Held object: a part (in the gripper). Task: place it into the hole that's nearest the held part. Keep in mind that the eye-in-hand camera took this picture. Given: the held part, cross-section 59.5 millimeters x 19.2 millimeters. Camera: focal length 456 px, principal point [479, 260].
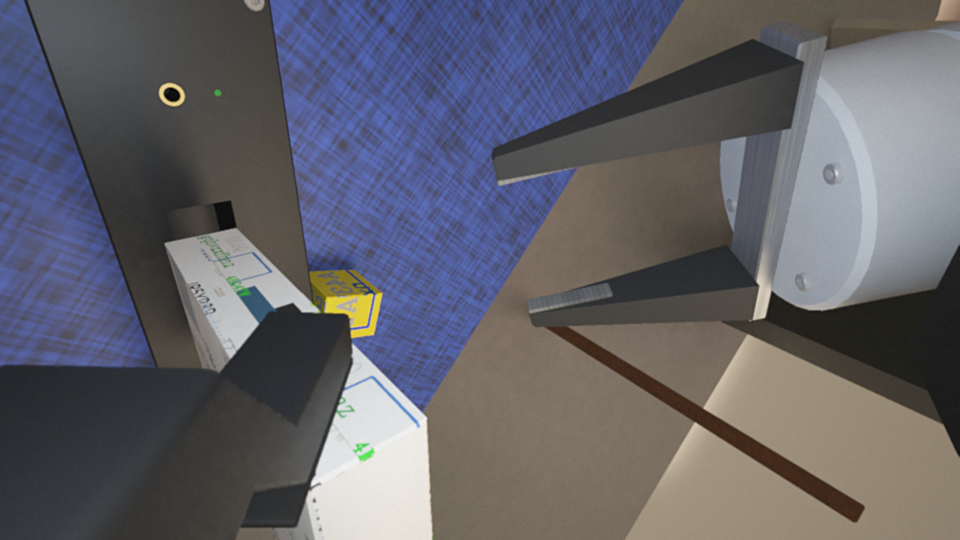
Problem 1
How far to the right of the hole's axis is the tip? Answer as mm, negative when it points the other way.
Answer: -5

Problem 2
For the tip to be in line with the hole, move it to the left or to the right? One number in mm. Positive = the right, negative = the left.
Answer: 5

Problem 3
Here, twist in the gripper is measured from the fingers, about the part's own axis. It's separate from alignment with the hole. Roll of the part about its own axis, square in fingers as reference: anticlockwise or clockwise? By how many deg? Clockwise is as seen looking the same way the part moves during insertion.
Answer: 0°

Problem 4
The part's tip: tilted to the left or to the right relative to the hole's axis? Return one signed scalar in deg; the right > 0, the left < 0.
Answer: 0

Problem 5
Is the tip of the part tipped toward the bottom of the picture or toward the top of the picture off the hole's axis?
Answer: Down

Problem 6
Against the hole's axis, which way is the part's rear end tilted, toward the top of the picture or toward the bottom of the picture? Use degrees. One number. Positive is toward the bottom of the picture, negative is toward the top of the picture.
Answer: -3
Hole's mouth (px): [218, 281]
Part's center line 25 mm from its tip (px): [246, 354]
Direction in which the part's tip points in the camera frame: [-0.65, -0.33, 0.69]
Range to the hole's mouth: 19.8 cm
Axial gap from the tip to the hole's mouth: 28 mm
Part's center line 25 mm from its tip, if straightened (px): [247, 358]
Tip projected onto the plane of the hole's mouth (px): [203, 284]
